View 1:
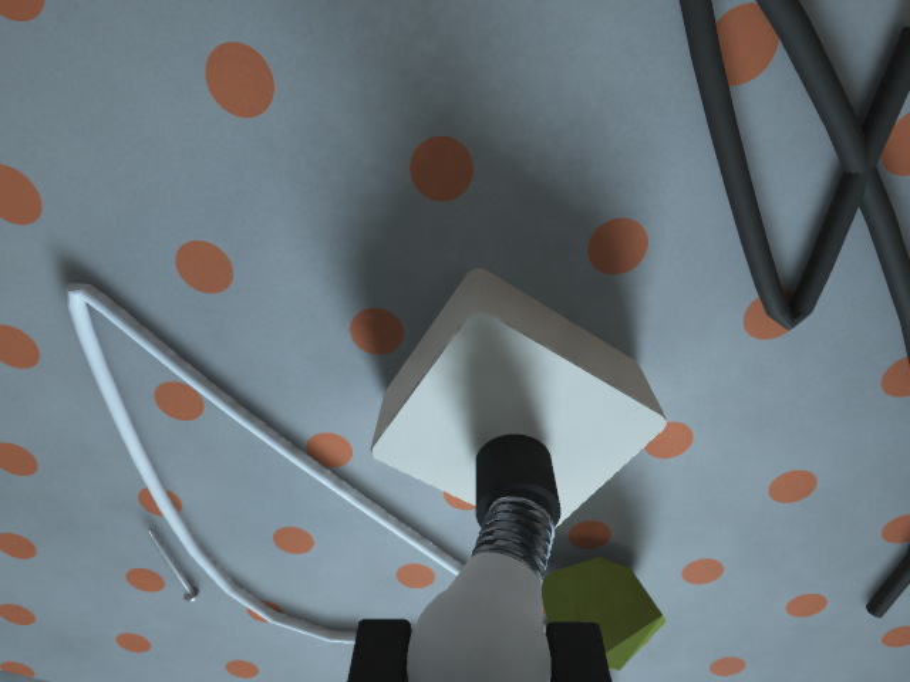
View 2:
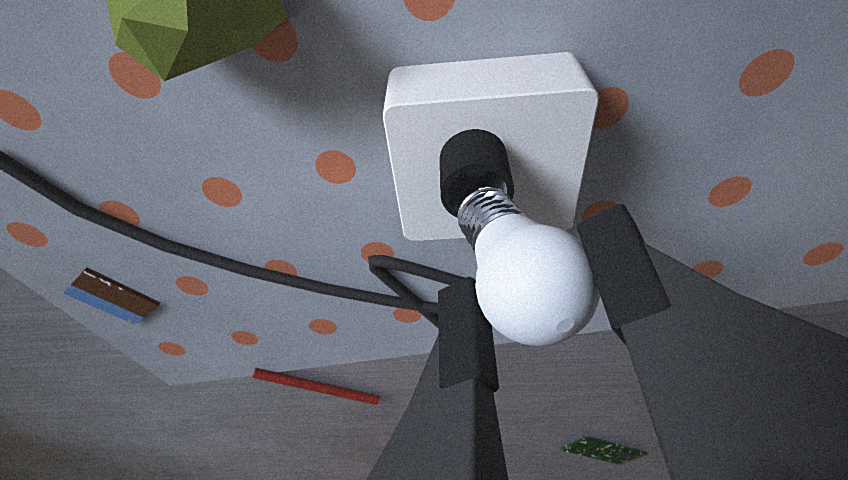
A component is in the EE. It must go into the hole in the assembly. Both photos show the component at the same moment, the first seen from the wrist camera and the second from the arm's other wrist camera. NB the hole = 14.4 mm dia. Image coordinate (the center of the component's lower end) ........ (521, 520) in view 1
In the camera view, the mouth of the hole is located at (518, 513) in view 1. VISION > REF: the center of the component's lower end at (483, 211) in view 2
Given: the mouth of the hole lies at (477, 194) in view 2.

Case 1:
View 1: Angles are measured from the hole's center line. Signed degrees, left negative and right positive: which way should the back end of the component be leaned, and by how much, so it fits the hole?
+18.0°
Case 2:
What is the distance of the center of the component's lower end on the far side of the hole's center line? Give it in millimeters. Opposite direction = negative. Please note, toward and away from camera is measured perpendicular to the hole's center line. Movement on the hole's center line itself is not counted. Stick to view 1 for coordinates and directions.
-2.6
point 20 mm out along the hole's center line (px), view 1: (526, 603)
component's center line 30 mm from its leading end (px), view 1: (475, 668)
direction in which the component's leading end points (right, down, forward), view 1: [0.34, -0.49, 0.81]
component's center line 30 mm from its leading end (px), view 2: (539, 289)
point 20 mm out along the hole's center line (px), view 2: (484, 253)
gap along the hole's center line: 4.0 mm
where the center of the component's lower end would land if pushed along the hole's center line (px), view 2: (482, 201)
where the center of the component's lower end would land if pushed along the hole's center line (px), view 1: (519, 504)
